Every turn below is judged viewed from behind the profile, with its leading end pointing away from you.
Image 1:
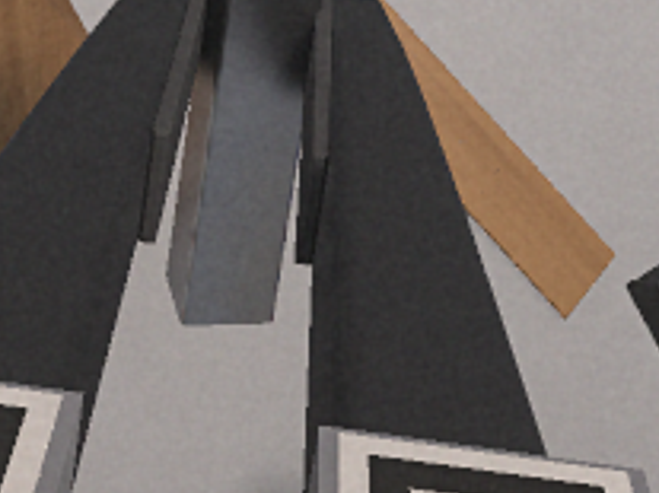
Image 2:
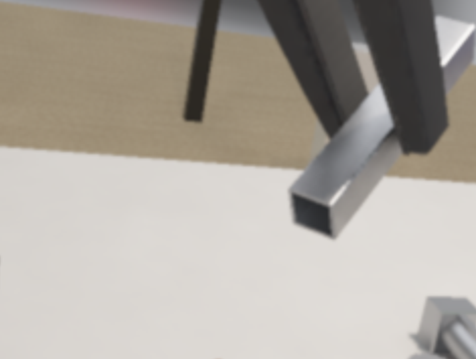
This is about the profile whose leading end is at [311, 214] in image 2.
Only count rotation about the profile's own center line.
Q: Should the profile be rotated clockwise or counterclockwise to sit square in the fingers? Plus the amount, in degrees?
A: 16.3° clockwise
